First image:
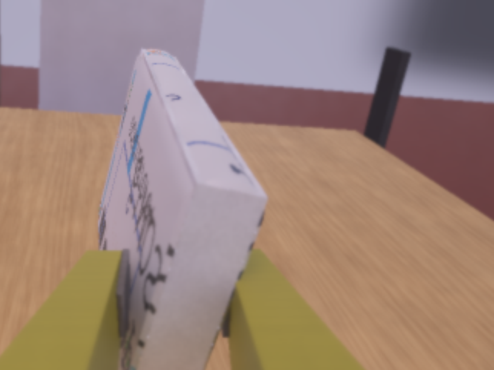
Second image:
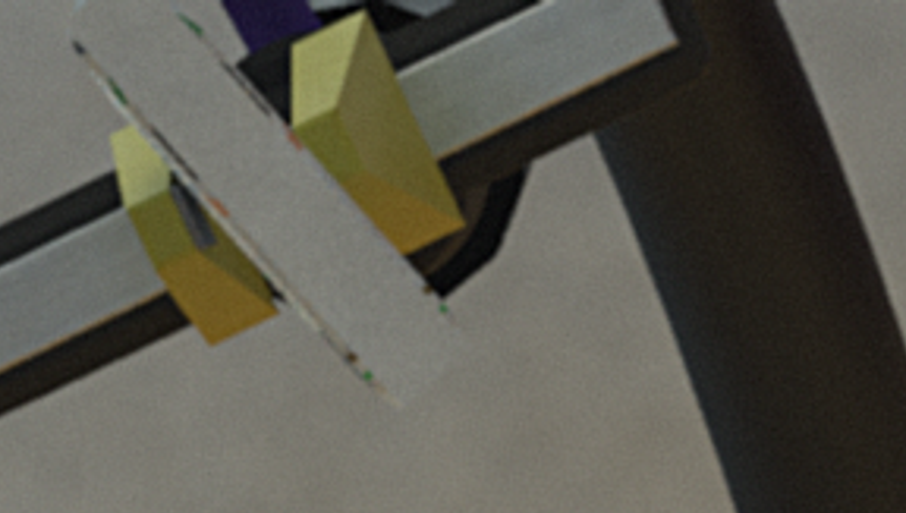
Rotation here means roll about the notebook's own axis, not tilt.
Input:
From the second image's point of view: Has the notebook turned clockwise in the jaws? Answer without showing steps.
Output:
No
